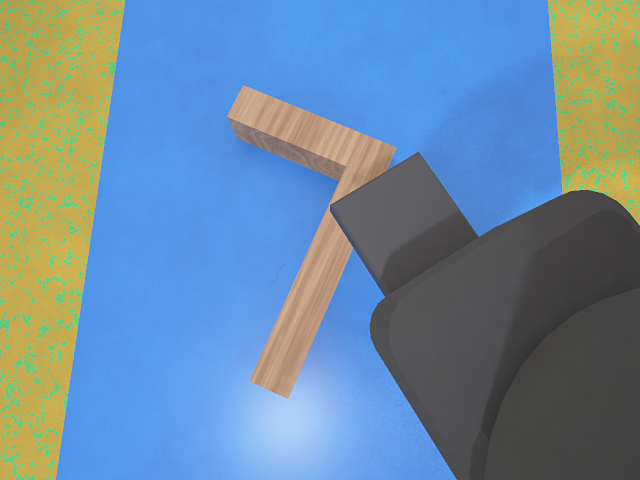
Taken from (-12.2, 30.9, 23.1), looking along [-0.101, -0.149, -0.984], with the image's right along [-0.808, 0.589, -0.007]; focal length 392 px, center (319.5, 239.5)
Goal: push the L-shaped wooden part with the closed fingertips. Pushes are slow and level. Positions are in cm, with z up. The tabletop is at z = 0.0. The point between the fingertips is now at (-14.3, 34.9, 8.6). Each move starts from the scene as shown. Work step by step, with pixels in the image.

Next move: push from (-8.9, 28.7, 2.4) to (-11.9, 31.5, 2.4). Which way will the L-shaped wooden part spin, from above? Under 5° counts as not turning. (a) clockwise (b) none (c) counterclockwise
Center of mass: (315, 217)
Path: (245, 315) to (324, 325)
Looking along the push, its line passes 5.8 cm right of the center of mass.
Pushing on the right turns it counterclockwise.
Answer: c

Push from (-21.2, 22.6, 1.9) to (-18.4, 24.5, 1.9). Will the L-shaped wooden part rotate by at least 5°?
Center of mass: (315, 217)
Path: (362, 103) to (342, 155)
Looking along the push, its line passes 0.2 cm left of the center of mass.
That leaves almost no lever to turn it.
Answer: No.

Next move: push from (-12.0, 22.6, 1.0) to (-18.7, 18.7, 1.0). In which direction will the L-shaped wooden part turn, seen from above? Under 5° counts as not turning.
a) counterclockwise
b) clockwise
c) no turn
Center of mass: (315, 217)
Path: (235, 197) to (290, 86)
Looking along the push, its line passes 4.9 cm left of the center of mass.
Pushing on the left turns it clockwise.
Answer: b
